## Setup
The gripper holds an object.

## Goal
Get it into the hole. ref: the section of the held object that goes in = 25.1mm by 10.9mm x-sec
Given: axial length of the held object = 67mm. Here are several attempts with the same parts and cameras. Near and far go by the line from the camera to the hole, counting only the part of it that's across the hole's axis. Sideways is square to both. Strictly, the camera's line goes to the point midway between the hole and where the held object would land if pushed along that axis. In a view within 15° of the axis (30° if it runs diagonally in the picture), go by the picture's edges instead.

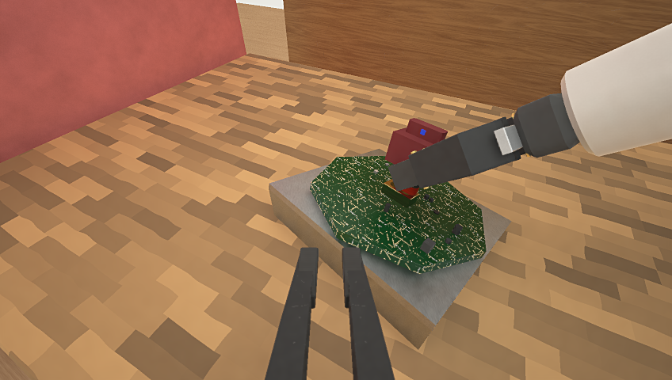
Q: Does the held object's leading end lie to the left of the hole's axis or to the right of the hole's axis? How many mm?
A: right, 3.5 mm
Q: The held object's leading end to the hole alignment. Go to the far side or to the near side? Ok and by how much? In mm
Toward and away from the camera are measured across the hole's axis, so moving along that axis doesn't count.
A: far side, 0.7 mm
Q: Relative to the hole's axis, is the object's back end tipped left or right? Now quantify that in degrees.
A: left, 2 degrees
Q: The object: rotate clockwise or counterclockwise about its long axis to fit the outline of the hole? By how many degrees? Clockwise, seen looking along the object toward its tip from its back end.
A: 0 degrees
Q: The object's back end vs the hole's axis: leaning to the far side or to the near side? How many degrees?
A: 0 degrees
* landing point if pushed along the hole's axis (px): (404, 189)

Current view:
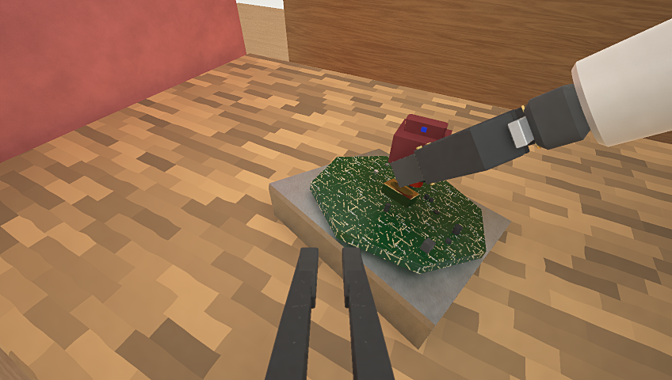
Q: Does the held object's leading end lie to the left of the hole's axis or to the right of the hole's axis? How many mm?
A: right, 5.3 mm
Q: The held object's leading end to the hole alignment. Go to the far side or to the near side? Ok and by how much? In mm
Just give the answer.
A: near side, 4.6 mm
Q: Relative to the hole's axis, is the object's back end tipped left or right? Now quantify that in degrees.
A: left, 5 degrees
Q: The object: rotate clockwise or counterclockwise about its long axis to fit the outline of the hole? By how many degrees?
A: clockwise, 19 degrees
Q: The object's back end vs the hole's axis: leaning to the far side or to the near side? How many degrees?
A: near side, 10 degrees
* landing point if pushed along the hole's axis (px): (407, 188)

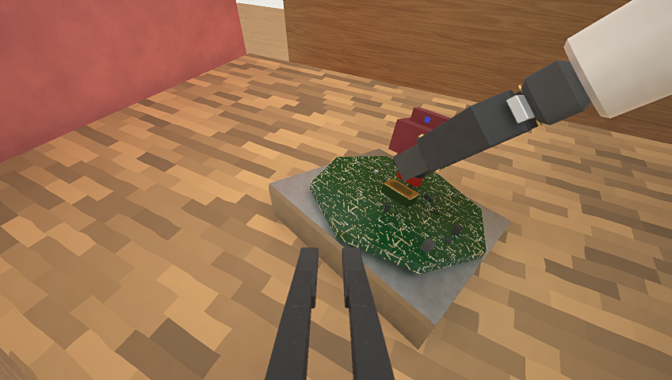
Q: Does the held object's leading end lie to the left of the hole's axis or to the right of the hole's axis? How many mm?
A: right, 3.6 mm
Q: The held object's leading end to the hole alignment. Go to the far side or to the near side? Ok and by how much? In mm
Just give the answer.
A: far side, 0.7 mm
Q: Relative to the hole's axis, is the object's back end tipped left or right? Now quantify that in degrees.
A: left, 2 degrees
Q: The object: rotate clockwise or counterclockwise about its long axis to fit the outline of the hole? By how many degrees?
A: 0 degrees
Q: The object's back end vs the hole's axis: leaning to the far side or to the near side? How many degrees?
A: far side, 3 degrees
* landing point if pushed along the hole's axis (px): (404, 189)

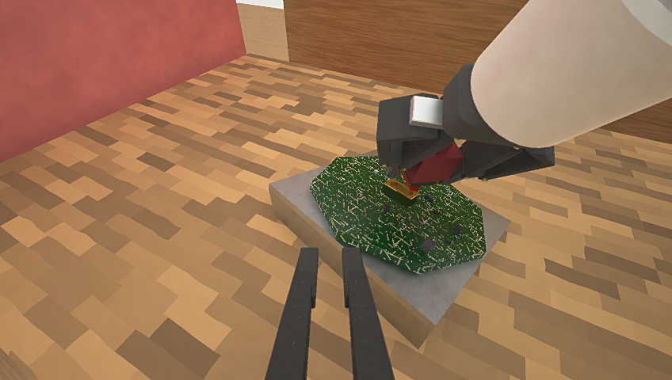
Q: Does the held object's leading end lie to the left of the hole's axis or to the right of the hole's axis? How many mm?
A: right, 5.9 mm
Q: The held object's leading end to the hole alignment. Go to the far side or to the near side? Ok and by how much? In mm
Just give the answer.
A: far side, 2.2 mm
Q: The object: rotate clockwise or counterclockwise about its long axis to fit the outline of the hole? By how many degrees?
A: counterclockwise, 32 degrees
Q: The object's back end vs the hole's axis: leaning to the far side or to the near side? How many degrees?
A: near side, 20 degrees
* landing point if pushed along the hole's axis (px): (406, 191)

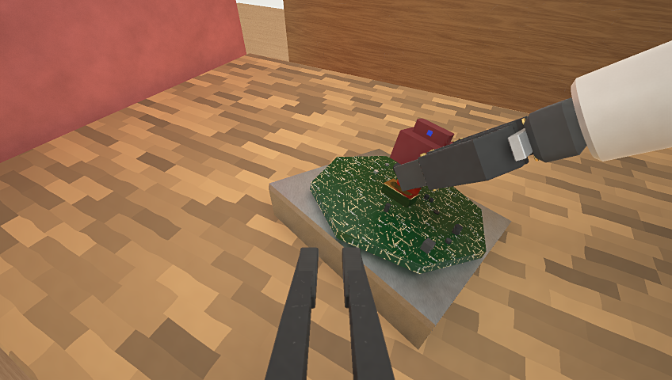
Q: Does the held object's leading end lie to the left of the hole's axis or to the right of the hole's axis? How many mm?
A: right, 5.0 mm
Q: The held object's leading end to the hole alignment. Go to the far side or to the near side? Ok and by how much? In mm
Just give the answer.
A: near side, 4.2 mm
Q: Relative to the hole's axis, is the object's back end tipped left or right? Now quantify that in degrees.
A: right, 2 degrees
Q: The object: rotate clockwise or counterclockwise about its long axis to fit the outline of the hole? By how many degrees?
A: 0 degrees
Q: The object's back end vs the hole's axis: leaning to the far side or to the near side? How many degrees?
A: near side, 1 degree
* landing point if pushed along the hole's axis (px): (406, 188)
